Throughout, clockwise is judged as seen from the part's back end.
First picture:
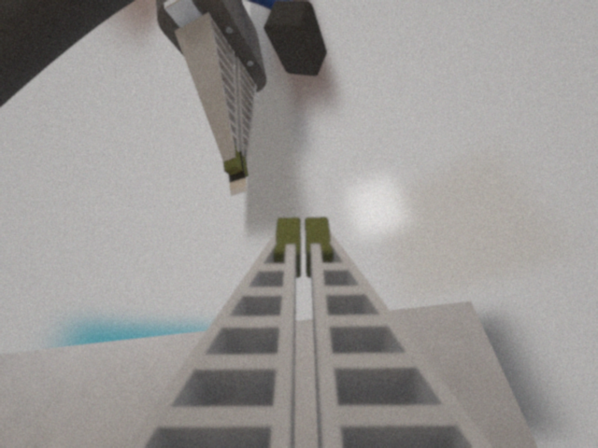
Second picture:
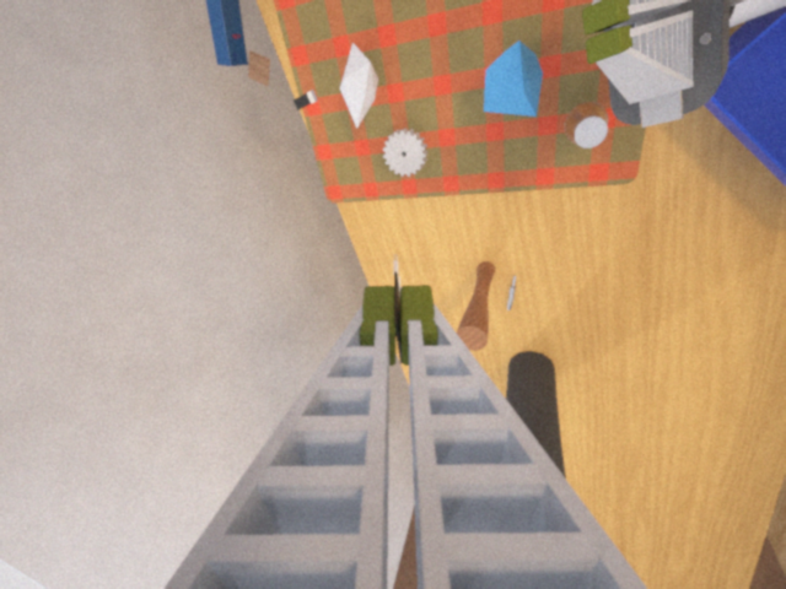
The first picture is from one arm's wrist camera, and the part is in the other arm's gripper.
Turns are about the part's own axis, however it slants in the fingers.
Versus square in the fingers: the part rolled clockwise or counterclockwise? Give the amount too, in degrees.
counterclockwise, 6°
